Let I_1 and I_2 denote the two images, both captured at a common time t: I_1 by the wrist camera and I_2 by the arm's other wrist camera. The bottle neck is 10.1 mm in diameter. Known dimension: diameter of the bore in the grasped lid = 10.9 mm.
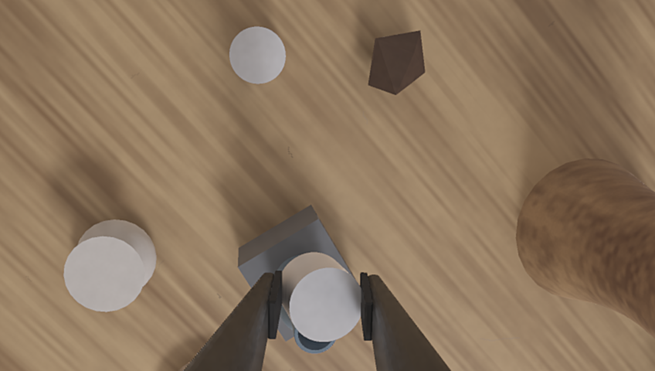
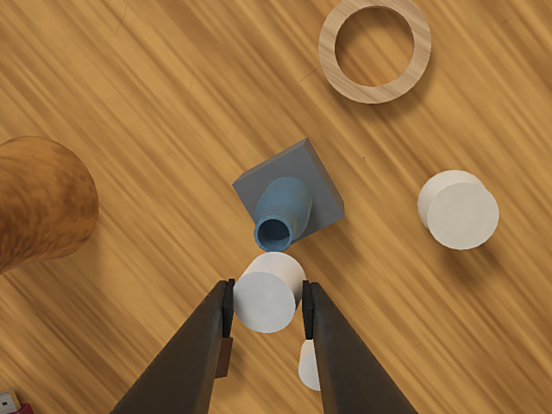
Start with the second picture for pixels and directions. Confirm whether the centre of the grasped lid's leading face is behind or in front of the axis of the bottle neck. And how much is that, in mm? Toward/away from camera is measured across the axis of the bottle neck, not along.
11 mm behind
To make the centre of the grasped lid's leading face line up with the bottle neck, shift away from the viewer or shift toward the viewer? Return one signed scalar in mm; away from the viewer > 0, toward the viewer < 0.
-11
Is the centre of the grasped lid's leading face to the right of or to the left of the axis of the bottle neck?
right
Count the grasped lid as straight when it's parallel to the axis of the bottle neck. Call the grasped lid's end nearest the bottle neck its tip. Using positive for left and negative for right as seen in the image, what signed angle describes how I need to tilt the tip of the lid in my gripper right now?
6.2°
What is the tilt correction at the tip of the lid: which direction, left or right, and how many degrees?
Left, 6.2°
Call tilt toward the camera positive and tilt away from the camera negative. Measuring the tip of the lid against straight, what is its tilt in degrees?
+4.2°
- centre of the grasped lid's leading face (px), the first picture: (311, 286)
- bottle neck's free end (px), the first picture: (315, 333)
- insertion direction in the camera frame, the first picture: [-0.12, -0.17, 0.98]
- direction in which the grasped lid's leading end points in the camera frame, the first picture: [-0.25, -0.13, 0.96]
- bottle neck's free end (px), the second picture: (273, 234)
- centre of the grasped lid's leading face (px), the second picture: (276, 279)
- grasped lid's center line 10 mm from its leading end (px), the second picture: (266, 296)
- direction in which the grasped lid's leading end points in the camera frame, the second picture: [0.24, -0.26, 0.93]
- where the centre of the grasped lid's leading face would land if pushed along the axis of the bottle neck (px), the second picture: (277, 278)
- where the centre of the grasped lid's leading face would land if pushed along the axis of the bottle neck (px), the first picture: (311, 284)
